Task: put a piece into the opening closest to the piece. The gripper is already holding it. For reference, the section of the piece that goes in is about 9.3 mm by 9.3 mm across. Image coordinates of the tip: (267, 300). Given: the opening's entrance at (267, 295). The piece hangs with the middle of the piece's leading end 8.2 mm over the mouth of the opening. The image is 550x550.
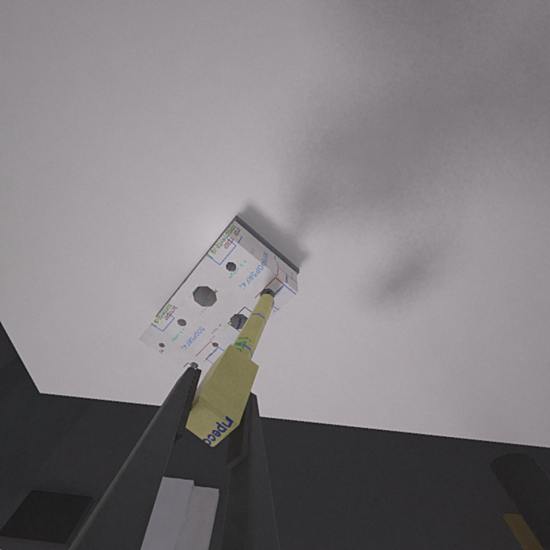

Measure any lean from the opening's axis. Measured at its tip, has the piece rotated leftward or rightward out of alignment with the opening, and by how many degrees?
Rightward, 9°
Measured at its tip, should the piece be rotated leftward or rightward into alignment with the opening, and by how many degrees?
Leftward, 9°
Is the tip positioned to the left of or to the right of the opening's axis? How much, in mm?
right, 0.4 mm
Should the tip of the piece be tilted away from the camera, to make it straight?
No
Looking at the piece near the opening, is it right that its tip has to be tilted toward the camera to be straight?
Yes
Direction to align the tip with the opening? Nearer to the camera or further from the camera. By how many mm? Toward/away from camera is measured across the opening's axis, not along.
further, 0.7 mm
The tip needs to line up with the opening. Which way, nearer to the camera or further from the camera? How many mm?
further, 0.7 mm
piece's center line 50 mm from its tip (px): (243, 349)
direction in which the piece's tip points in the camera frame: [0.20, -0.32, 0.93]
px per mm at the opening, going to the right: 1.5
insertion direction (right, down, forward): [0.07, -0.44, 0.90]
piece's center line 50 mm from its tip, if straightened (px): (258, 361)
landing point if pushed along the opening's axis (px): (267, 294)
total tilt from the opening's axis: 10 deg
